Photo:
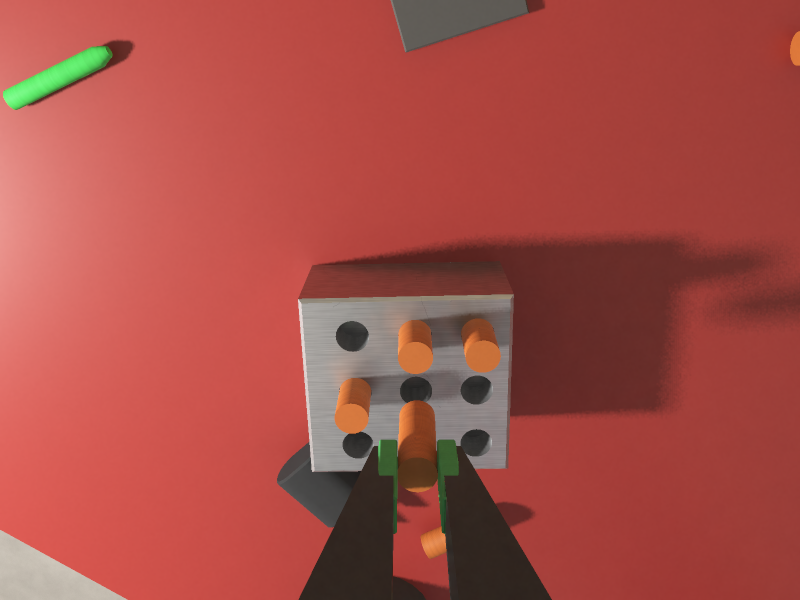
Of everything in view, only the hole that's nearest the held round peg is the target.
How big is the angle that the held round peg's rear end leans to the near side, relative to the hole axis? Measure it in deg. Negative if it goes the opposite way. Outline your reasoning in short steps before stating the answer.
Tip at (417, 416)
30 mm back along its center line: (417, 467)
If it were straight, that would be at (418, 467)
The difference has a component of 0.1 px to the near side
At about 2.94 px/mm, that's 0.1 / 2.94 = 0.0 mm
Its rear end leans asin(0.0 / 30) = 0° that way
=> 0
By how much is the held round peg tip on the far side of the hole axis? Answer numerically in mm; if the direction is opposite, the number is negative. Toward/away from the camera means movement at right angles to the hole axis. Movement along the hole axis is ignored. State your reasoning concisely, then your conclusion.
Tip at (417, 416), hole at (416, 391)
Gap along the axis ≈ 27.9 mm
Pushed straight in, it lands at (416, 378)
Its miss has a component of 12.7 px to the near side
Scale that way ≈ 2.42 px/mm
Offset = 12.7 / 2.42 = 5.2 mm
=> -5.2
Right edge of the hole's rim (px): (432, 390)
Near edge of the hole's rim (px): (415, 376)
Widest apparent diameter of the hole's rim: 32 px
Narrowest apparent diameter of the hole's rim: 29 px
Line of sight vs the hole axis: 28 deg
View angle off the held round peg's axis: 29 deg
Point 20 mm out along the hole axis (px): (416, 418)
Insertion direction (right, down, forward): [0.01, -0.34, 0.94]
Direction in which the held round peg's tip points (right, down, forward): [0.02, -0.34, 0.94]
